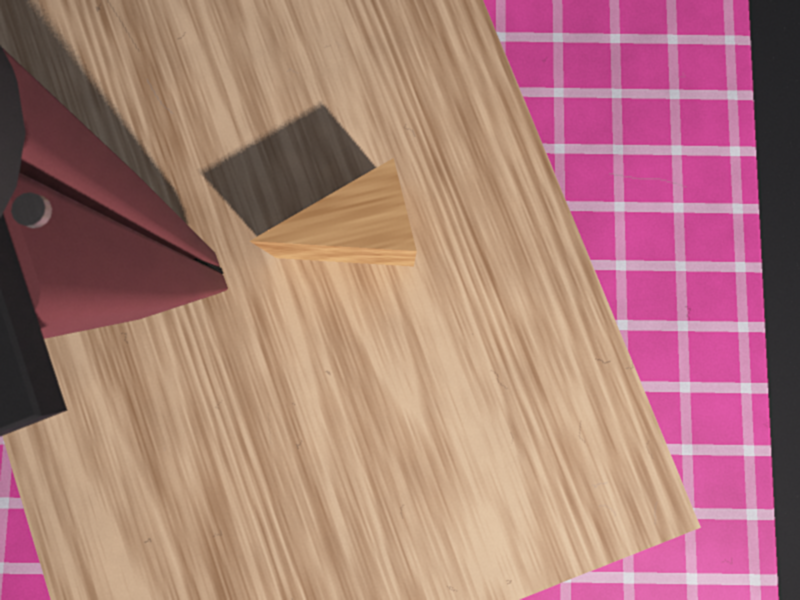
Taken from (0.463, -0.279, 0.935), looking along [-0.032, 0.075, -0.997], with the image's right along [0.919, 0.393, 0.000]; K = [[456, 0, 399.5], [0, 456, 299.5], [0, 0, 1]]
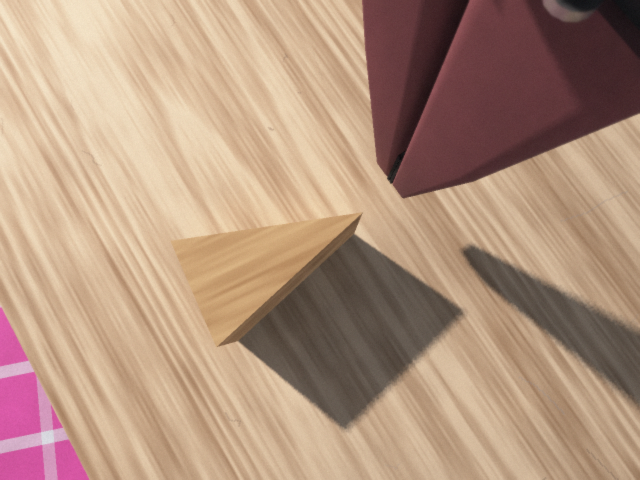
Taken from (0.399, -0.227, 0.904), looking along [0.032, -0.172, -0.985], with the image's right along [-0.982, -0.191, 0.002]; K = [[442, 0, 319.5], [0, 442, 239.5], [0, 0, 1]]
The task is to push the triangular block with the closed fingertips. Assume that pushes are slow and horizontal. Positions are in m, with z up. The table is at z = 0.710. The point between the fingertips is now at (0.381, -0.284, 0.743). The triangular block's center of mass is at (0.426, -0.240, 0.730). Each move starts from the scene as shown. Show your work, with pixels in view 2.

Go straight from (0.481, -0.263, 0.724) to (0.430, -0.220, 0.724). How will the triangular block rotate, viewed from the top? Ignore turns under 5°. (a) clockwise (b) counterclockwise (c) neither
Center of mass: (258, 271)
Path: (145, 194) to (239, 321)
Looking along the push, its line passes 0.018 m right of the center of mass.
Pushing on the right turns it counterclockwise.
Answer: b

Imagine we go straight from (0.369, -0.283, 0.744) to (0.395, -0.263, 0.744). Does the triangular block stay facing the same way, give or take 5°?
Center of mass: (258, 271)
Path: (426, 187) to (349, 223)
Looking along the push, its line passes 0.001 m left of the center of mass.
That leaves almost no lever to turn it.
Answer: Yes

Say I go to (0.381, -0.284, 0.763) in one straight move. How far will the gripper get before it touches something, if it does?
Path of the gripper's tip: (394, 177) to (404, 158)
Height above the table: 0.033 m to 0.053 m
Nothing is in the way.
Answer: All the way

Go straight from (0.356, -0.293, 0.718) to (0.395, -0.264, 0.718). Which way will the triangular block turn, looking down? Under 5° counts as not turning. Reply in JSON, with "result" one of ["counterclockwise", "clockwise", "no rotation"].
Center of mass: (258, 271)
Path: (446, 186) to (344, 235)
The line of the push goes through the center of mass.
That leaves almost no lever to turn it.
Answer: {"result": "no rotation"}
